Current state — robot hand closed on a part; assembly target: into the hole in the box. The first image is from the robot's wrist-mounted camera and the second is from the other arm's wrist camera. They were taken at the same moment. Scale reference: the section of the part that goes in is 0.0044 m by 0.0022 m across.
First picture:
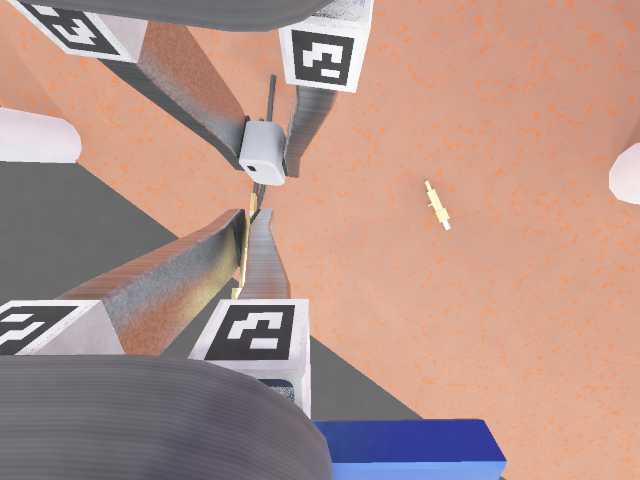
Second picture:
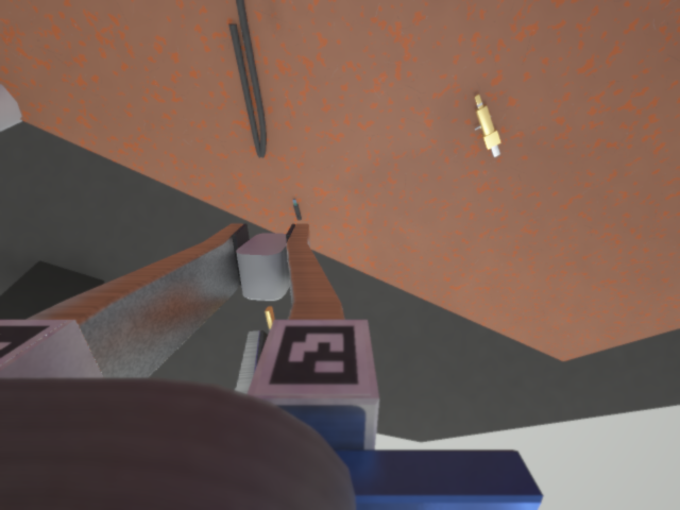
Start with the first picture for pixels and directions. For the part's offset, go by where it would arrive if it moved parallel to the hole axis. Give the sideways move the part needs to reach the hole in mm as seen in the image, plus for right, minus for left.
-3.1 mm
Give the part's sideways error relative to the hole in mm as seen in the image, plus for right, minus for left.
+3.1 mm
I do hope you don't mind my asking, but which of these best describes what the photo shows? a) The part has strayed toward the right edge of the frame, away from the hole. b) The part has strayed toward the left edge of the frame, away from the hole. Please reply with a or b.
a
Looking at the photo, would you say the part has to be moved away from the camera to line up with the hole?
No
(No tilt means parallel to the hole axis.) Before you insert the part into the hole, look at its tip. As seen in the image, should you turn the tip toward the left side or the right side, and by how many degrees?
The right side, 5 degrees
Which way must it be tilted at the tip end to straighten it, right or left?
right
